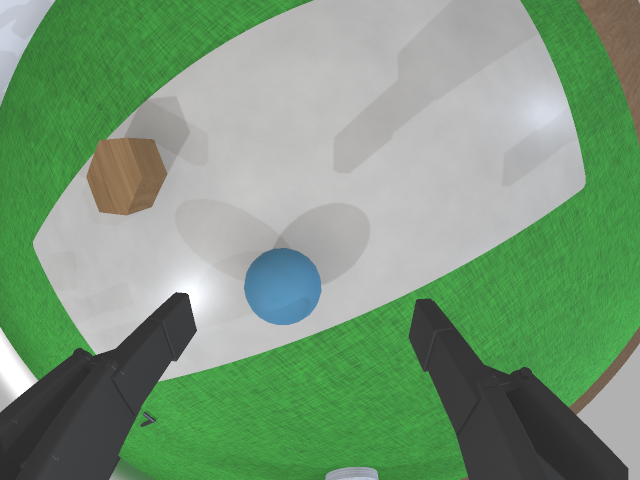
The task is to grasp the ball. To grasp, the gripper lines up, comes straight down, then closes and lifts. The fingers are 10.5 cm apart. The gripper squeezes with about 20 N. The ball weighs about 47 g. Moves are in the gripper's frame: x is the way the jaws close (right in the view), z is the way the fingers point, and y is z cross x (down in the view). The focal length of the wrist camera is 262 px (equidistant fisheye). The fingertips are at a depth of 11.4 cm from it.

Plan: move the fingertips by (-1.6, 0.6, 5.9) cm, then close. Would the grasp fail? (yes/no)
no

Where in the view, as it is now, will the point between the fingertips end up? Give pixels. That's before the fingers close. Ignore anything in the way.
(282, 278)

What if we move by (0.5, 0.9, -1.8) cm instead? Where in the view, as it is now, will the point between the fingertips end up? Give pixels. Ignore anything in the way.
(307, 362)

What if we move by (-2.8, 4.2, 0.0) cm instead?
(250, 379)

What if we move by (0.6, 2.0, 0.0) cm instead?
(312, 354)

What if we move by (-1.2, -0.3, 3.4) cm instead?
(282, 281)
